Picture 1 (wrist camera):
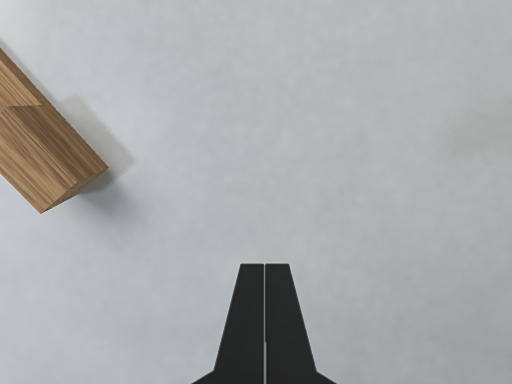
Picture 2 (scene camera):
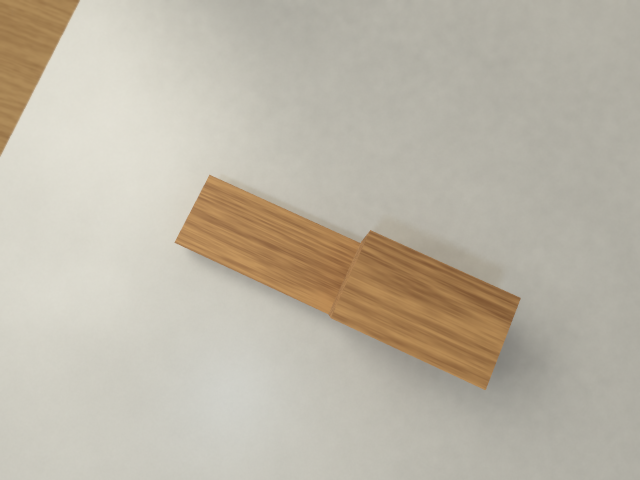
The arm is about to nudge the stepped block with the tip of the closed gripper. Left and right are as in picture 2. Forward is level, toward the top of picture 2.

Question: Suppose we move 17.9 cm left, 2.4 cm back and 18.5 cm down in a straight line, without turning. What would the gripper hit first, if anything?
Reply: The stepped block
